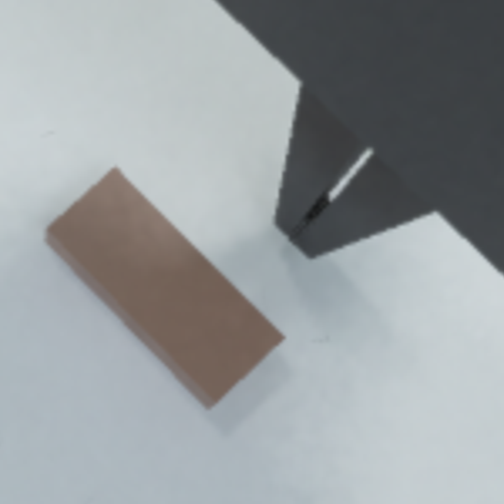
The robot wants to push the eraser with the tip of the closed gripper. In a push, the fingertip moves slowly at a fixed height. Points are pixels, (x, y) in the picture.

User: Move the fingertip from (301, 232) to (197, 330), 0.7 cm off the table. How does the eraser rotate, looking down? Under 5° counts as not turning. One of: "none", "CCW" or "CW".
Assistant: CW
